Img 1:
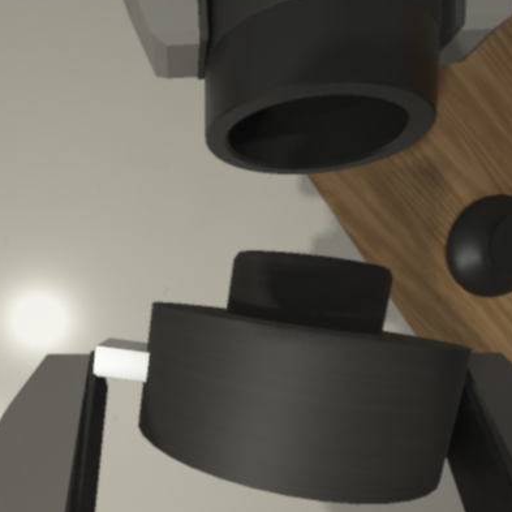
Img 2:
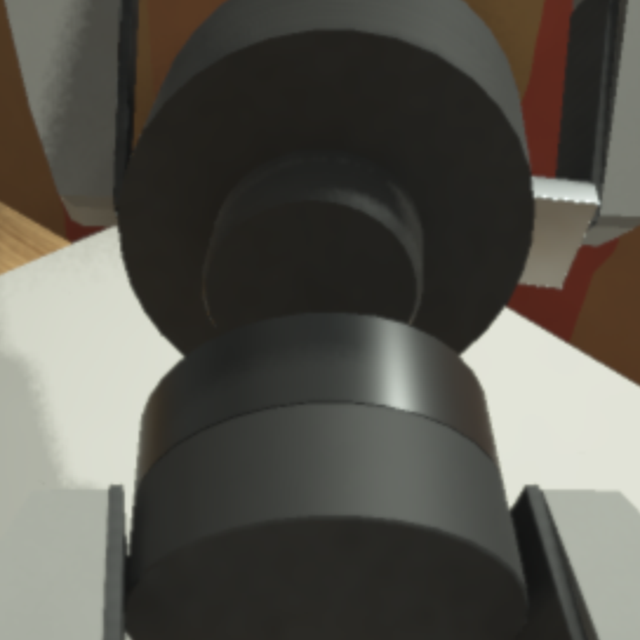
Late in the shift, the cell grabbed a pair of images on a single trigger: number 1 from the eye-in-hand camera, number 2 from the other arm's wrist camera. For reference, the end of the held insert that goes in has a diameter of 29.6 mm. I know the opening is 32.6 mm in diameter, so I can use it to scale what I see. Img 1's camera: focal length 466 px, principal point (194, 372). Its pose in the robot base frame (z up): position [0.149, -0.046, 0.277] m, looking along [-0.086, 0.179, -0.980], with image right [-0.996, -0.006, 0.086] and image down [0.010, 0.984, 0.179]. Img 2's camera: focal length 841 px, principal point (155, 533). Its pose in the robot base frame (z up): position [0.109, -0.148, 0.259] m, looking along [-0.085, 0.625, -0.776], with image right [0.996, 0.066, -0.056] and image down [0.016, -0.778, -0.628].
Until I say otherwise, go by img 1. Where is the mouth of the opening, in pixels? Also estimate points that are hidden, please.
(313, 139)

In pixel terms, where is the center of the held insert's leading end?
(311, 262)

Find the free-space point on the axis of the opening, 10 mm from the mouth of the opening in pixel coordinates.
(312, 193)

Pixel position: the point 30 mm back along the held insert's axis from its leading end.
(285, 414)

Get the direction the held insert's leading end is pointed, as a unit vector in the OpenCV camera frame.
[0.13, -0.98, -0.17]

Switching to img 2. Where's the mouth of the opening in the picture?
(308, 441)

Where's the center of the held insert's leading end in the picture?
(308, 297)

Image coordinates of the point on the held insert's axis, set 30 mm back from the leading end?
(323, 184)

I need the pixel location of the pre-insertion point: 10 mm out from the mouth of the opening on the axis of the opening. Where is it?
(305, 381)

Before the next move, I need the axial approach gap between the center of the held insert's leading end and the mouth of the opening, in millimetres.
23.3 mm

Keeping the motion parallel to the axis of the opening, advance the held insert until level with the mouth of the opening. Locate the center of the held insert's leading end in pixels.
(315, 428)

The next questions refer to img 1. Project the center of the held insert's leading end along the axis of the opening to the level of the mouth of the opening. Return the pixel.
(314, 134)

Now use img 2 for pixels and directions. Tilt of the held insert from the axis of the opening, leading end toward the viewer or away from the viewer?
Toward

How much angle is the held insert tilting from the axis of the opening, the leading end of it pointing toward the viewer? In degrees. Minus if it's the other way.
6

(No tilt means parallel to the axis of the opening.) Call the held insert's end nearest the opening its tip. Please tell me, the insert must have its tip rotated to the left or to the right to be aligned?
To the right.

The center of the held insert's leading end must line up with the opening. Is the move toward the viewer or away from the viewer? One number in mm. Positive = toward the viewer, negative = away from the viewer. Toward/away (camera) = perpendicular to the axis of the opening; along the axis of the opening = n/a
-2.2

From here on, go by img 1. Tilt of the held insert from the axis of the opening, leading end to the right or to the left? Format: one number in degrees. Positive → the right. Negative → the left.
9

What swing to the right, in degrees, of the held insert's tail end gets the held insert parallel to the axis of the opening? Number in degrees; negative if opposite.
9

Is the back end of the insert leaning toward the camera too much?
No

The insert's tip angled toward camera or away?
toward
